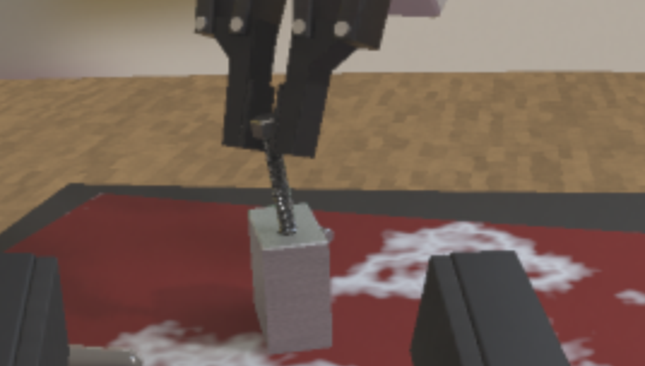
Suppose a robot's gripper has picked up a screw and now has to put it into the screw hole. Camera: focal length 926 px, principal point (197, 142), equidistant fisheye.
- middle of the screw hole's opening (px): (286, 232)
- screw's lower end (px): (288, 230)
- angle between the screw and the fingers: 26°
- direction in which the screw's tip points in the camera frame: [0.21, 0.94, 0.27]
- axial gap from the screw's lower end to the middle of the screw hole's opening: 0.5 mm
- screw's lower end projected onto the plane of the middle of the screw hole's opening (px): (288, 231)
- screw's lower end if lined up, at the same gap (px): (286, 230)
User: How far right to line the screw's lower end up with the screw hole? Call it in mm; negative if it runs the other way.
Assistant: -0.6
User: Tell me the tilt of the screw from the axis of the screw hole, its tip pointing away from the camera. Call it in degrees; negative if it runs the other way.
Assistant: 1
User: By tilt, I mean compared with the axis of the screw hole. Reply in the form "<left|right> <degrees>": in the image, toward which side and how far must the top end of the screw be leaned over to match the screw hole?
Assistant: right 7
